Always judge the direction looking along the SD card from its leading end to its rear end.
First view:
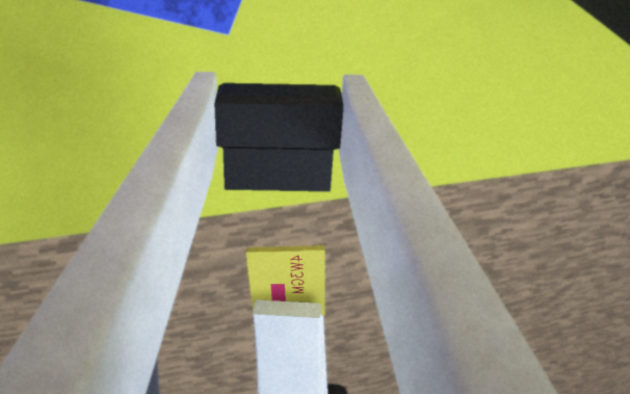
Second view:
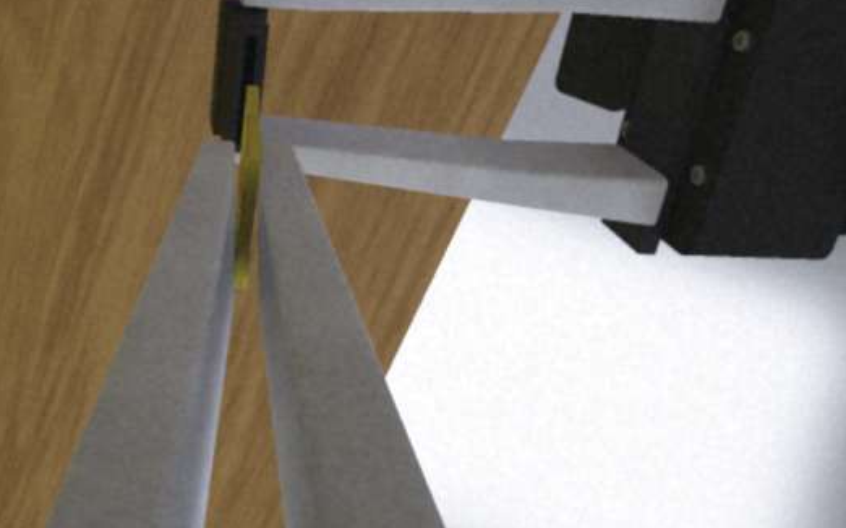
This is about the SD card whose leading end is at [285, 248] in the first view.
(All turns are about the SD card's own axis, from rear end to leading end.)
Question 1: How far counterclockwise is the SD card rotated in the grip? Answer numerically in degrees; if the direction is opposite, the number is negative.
5

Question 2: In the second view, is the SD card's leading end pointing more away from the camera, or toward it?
away
